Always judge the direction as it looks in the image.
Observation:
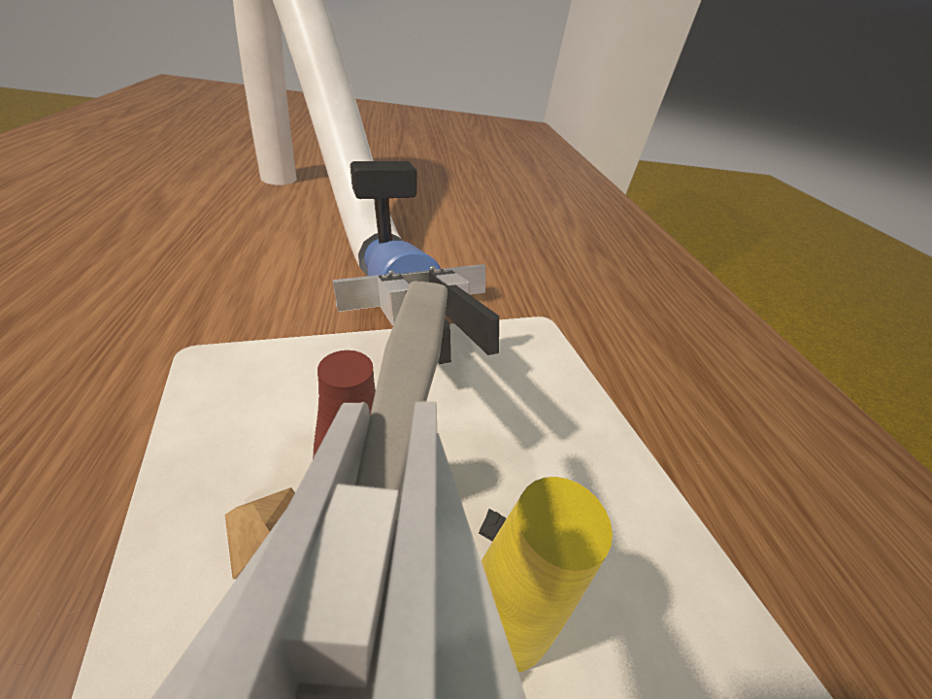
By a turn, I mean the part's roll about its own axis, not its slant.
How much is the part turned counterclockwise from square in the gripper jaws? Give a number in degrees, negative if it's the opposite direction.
-7.2
